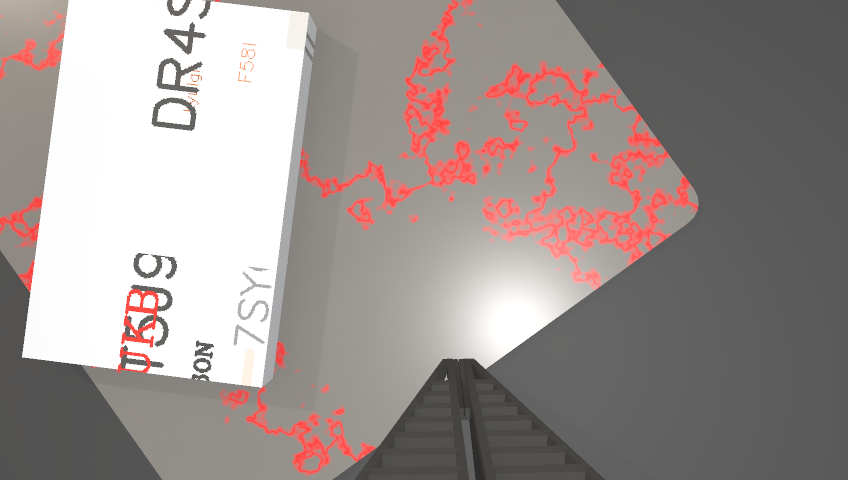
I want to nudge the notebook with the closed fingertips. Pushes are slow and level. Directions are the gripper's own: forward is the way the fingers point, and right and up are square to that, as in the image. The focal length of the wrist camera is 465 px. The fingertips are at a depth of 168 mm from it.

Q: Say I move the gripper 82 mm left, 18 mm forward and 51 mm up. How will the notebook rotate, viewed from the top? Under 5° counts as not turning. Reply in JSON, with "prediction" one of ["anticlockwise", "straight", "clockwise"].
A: {"prediction": "straight"}
